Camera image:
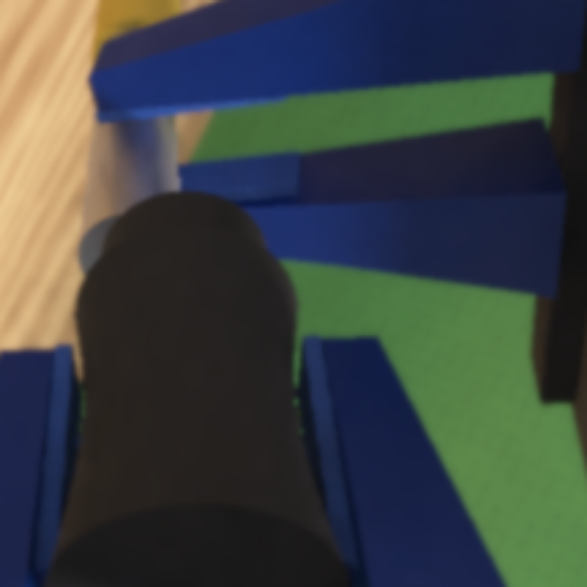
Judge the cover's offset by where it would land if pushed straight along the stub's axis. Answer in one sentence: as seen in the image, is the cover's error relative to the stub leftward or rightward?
Its error is rightward.
